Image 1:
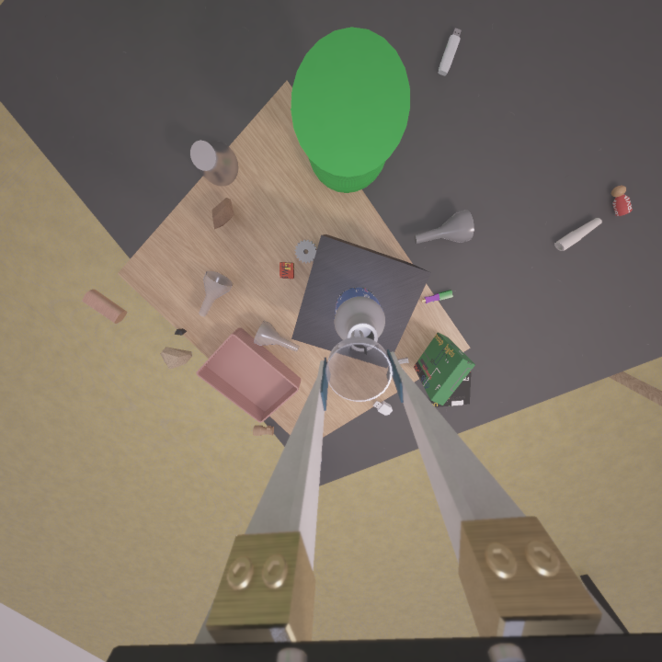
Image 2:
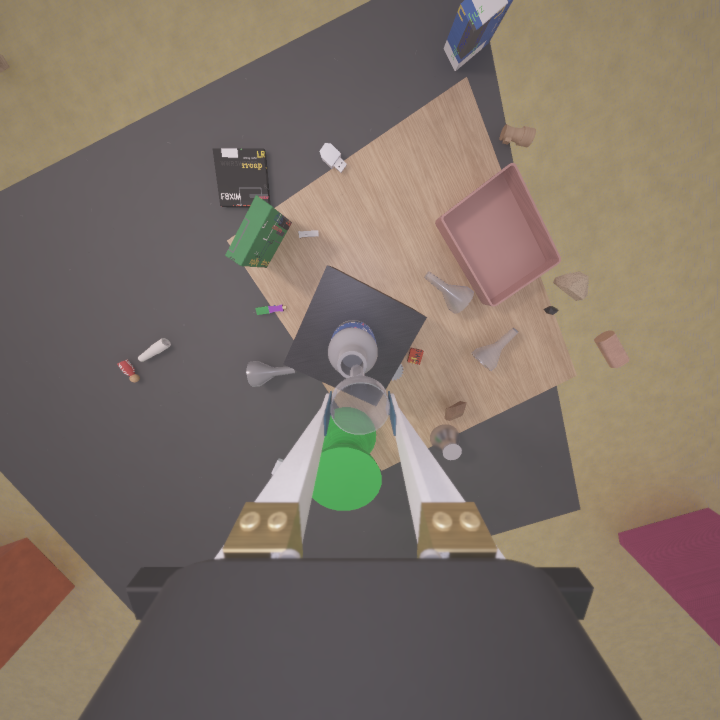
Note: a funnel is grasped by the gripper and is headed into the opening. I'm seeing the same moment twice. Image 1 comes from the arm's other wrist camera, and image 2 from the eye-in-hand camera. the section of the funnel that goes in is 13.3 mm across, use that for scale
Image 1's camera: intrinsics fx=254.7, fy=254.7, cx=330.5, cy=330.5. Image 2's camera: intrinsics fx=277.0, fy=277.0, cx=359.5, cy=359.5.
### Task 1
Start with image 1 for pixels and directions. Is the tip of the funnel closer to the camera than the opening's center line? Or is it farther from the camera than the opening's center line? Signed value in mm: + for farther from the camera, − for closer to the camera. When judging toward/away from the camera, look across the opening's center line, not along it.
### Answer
-3.8
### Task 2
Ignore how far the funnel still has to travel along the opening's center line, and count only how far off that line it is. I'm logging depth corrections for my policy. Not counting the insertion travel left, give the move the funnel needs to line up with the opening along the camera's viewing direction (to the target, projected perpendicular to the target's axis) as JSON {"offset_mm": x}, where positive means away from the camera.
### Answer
{"offset_mm": 3.8}
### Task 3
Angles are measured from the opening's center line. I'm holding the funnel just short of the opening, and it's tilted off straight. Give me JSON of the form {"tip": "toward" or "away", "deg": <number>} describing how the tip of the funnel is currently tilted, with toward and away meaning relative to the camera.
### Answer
{"tip": "away", "deg": 3}
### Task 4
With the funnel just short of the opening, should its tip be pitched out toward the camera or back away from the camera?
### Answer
Out toward the camera
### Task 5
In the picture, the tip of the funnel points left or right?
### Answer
right
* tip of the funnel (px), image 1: (357, 335)
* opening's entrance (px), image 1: (362, 337)
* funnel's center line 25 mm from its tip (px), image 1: (357, 347)
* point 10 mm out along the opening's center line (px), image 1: (363, 342)
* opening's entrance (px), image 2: (352, 365)
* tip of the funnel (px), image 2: (356, 370)
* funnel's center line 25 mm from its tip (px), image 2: (358, 382)
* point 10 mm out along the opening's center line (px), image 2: (351, 369)
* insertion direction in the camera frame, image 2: [-0.01, -0.30, 0.95]
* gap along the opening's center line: 2.6 mm
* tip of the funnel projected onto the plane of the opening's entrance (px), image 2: (356, 369)
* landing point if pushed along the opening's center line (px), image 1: (357, 334)
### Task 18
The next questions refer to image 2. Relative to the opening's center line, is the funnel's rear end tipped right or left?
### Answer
right
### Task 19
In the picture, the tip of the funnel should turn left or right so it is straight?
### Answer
right
